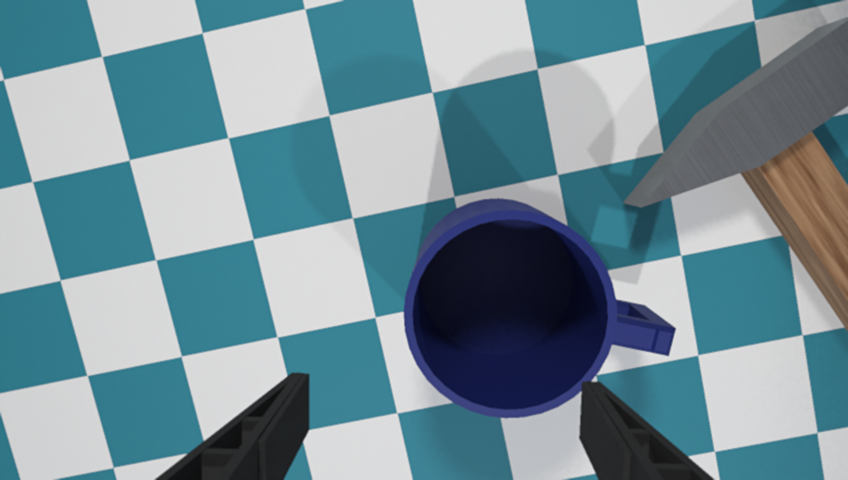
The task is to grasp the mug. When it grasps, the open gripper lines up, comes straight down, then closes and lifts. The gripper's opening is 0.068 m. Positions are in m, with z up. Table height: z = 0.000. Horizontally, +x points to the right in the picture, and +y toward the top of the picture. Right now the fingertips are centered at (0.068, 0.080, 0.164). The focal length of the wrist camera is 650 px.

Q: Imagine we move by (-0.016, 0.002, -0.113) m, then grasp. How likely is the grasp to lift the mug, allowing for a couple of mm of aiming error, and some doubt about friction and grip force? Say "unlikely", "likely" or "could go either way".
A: likely

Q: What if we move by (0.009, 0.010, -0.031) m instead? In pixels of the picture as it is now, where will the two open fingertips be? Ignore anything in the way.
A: (361, 331) and (591, 337)

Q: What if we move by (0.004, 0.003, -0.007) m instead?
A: (330, 378) and (590, 386)
